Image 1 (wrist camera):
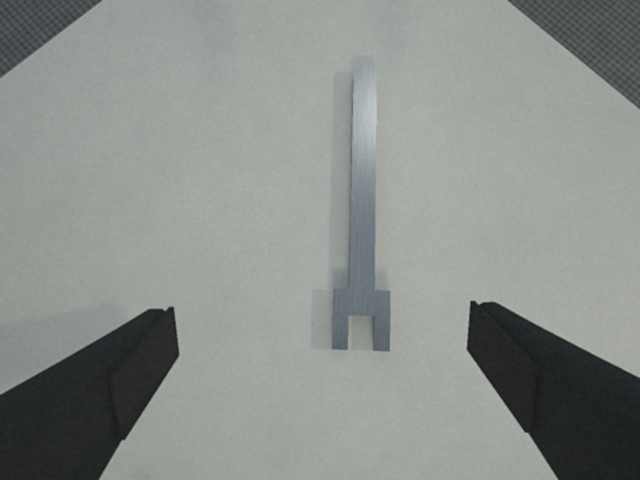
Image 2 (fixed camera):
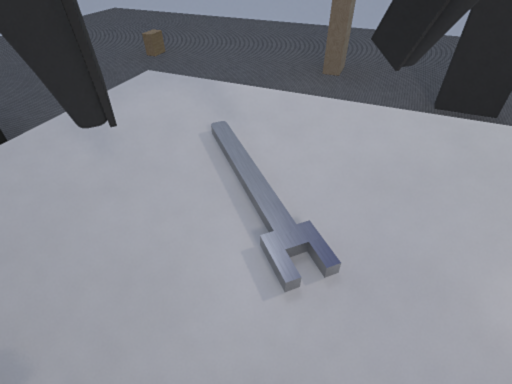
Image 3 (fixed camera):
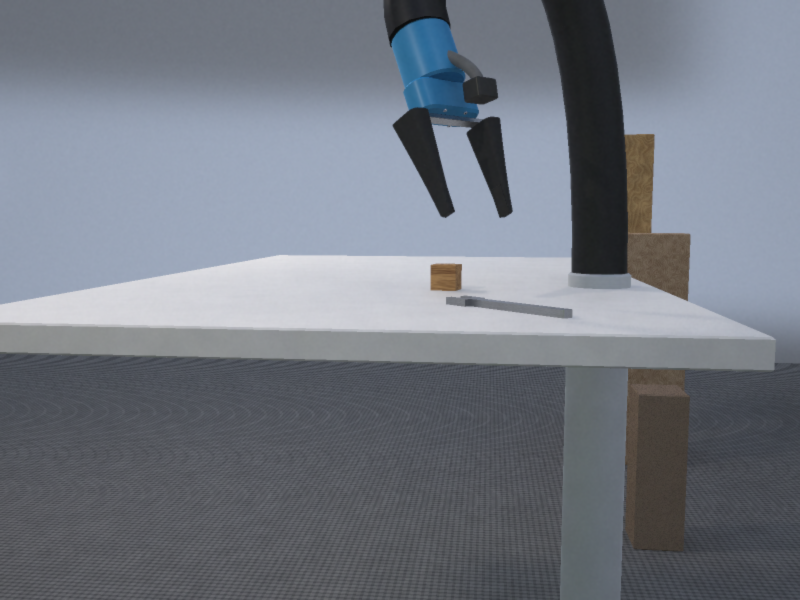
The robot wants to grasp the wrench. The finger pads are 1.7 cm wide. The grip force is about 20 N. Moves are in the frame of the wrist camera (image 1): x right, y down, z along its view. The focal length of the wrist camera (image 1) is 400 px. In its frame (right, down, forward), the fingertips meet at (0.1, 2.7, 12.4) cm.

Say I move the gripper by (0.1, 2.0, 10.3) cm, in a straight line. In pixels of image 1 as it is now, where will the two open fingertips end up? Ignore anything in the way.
(243, 324) and (401, 321)

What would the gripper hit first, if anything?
The table

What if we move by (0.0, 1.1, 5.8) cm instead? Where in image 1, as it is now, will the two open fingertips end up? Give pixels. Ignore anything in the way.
(222, 326) and (420, 322)

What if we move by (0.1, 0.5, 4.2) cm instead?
(215, 320) and (433, 316)

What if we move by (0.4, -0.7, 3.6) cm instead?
(220, 293) and (445, 288)

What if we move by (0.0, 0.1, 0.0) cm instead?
(177, 335) and (467, 329)
